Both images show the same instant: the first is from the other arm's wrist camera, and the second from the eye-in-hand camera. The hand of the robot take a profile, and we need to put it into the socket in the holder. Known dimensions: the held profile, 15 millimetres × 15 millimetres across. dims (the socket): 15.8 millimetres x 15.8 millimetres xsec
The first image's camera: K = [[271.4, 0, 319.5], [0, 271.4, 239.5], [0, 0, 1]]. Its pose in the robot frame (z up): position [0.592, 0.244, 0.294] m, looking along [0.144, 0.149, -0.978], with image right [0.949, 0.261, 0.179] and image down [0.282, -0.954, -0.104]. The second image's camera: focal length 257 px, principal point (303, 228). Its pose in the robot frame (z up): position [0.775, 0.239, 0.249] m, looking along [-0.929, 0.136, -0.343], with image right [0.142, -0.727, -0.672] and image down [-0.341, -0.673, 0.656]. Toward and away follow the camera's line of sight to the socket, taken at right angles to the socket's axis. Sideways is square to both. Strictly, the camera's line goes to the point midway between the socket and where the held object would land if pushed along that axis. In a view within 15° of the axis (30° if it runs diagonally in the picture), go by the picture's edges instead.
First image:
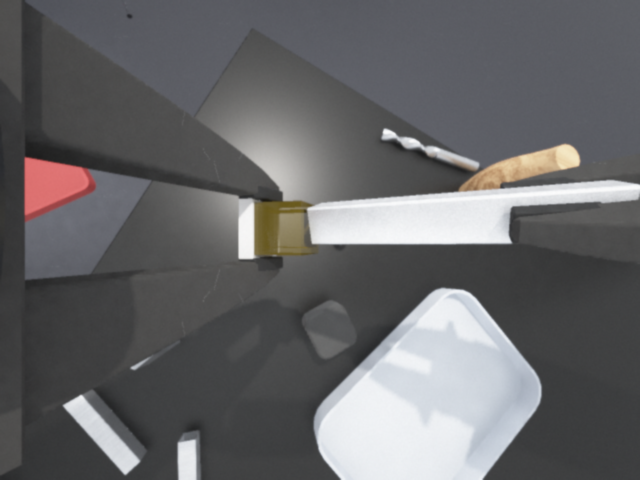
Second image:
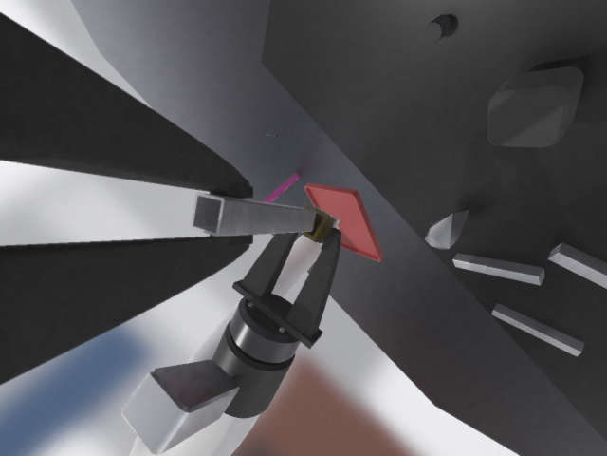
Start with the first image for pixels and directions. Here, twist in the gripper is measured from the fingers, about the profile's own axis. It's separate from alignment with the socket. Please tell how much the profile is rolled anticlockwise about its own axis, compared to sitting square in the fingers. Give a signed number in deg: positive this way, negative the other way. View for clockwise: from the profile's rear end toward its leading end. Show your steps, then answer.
Across its leading end, its midline runs from (315, 205) to (320, 239)
Square in the fingers, that would run from (313, 206) to (321, 238)
So it's rolled about 12° clockwise
Final answer: -12
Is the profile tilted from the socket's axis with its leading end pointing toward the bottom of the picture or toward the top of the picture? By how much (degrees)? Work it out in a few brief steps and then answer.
Leading end at (317, 222)
50 mm back along its center line: (447, 217)
If it were straight, that would be at (446, 220)
The difference has a component of 2.5 px toward the top of the picture
At about 2.82 px/mm, that's 2.5 / 2.82 = 0.9 mm
Its rear end leans asin(0.9 / 50) = 1° that way, so its leading end points toward the bottom of the picture
Final answer: 1° down
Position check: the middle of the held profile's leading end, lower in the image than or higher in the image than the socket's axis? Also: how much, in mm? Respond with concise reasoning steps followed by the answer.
Leading end at (317, 222), socket at (310, 229)
Gap along the axis ≈ 3.3 mm
Pushed straight in, it lands at (310, 223)
Its miss has a component of 6.0 px toward the top of the picture
Scale that way ≈ 2.33 px/mm
Offset = 6.0 / 2.33 = 2.6 mm
Final answer: 2.6 mm higher
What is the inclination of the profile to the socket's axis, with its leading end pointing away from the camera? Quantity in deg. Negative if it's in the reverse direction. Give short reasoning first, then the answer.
If it were straight, the profile would be seen about 71° from end-on
It's seen about 63° from end-on
Its rear end leans 71 - 63 = 8° nearer to the camera, so its leading end points further from the camera
Final answer: +8
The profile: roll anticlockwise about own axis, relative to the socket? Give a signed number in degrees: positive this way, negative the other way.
+16
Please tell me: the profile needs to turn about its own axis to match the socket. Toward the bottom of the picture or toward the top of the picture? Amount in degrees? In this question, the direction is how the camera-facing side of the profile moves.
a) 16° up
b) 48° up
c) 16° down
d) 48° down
a
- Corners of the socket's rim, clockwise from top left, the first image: (303, 208), (316, 212), (316, 247), (303, 247)
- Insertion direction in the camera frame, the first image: [-0.95, 0.00, 0.31]
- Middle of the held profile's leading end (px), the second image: (305, 219)
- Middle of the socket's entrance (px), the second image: (309, 221)
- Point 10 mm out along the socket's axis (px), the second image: (304, 219)
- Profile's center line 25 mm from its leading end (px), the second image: (288, 218)
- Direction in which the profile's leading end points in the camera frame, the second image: [0.42, -0.01, 0.91]
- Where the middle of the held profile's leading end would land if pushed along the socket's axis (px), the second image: (306, 220)
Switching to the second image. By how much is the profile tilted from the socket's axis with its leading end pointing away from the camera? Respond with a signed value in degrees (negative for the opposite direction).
-1
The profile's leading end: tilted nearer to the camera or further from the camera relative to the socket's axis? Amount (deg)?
1° nearer
